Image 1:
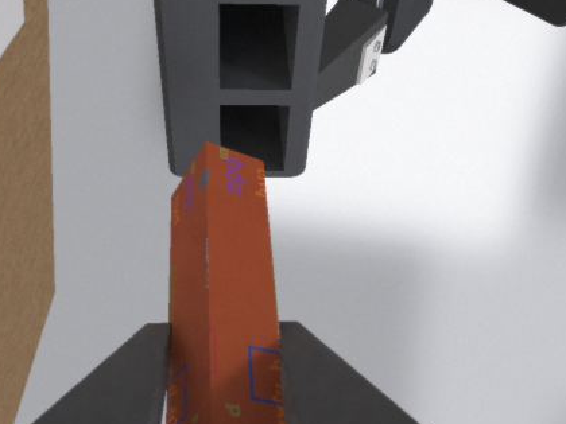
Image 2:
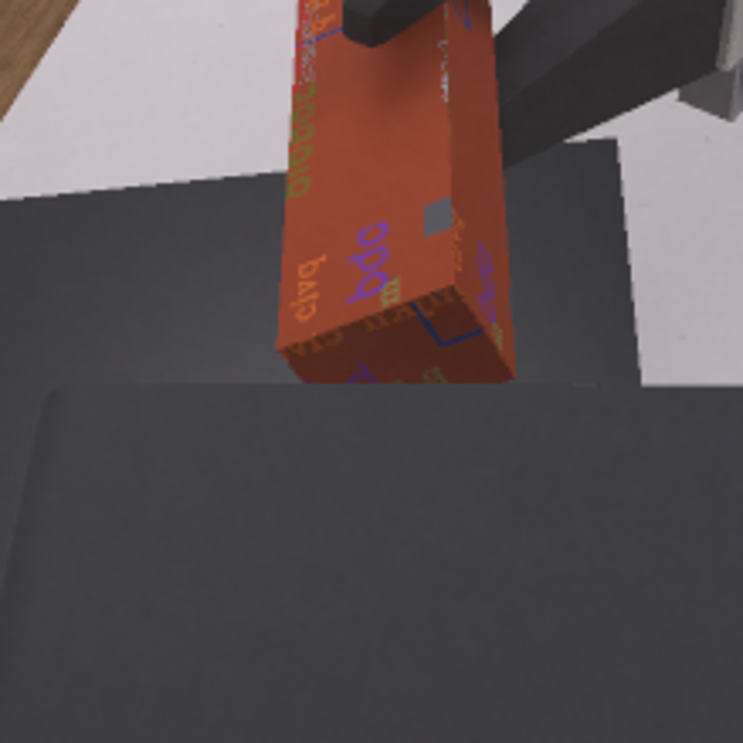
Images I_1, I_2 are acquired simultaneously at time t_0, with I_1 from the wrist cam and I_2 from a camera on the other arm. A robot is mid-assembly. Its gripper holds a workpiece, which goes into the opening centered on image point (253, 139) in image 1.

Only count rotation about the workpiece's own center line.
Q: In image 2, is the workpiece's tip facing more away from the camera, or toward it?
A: Toward
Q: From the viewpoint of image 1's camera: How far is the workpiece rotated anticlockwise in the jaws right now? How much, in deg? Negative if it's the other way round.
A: -26
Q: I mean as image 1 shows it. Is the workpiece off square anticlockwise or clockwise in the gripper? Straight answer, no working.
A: Clockwise
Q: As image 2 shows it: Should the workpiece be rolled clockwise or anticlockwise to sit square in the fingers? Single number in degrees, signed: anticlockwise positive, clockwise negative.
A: -26
